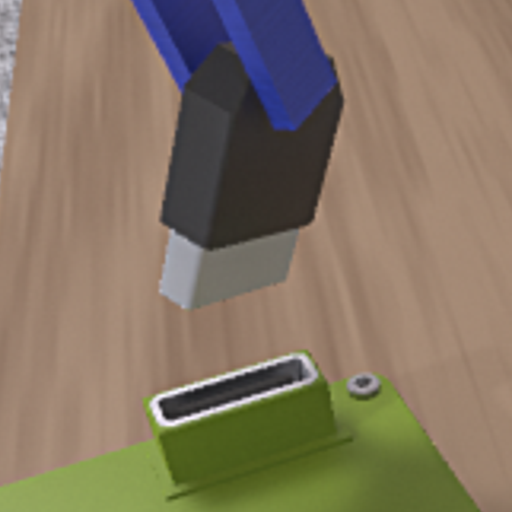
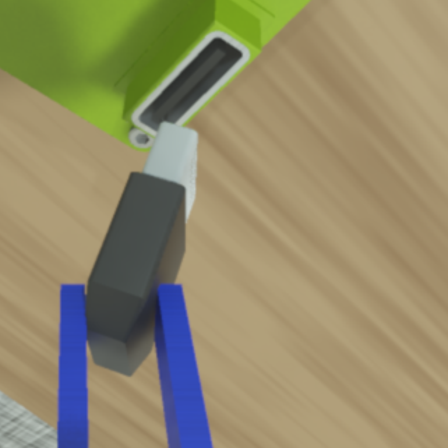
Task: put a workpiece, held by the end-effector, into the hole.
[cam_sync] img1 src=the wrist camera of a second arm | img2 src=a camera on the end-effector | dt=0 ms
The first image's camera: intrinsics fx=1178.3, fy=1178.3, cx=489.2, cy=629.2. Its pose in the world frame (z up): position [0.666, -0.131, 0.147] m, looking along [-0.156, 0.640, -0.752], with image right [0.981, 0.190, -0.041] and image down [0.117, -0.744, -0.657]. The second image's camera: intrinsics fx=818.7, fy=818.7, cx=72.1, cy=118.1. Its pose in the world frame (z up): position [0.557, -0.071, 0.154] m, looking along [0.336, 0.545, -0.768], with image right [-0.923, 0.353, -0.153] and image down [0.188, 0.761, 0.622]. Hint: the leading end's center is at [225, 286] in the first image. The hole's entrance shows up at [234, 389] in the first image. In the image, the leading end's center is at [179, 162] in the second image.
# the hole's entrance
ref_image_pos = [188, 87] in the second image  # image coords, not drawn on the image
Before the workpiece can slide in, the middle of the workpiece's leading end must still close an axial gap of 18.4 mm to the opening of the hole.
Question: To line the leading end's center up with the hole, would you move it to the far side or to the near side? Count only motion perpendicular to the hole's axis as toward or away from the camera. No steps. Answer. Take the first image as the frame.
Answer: Near side
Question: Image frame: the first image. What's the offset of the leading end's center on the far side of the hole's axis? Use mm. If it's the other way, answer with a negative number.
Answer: 2
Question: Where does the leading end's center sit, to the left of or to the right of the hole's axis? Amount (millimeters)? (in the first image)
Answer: Right, 3 mm
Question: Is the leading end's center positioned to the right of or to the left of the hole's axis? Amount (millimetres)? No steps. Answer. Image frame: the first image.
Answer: Right, 3 mm
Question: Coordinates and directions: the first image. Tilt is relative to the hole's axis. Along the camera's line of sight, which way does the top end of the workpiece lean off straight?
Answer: Away from the camera
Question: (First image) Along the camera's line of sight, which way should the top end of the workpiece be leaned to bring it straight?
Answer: Toward the camera
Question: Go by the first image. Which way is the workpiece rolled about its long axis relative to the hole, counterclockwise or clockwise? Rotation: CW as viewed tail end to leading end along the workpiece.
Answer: Counterclockwise
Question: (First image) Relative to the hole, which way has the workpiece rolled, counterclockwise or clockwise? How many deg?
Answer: Counterclockwise, 34 degrees
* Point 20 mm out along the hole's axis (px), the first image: [208, 285]
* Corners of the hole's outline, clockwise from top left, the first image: [155, 400], [299, 356], [312, 377], [166, 423]
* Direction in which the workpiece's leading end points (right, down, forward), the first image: [-0.33, 0.73, 0.59]
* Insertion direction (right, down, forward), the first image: [0.04, 0.66, 0.75]
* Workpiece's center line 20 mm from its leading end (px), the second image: [142, 261]
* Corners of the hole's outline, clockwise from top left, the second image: [216, 34], [245, 53], [162, 135], [135, 118]
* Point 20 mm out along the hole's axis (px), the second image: [183, 155]
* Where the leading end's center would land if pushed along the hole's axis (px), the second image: [184, 99]
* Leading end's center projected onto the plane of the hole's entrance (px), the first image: [248, 380]
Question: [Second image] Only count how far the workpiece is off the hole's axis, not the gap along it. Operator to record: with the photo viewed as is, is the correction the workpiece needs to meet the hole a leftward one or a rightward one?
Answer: Rightward
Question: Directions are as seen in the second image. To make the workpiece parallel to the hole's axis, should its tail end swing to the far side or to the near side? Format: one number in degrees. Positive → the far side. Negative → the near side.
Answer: -20
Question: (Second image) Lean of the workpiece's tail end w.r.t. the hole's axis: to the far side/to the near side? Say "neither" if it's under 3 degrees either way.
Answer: Far side
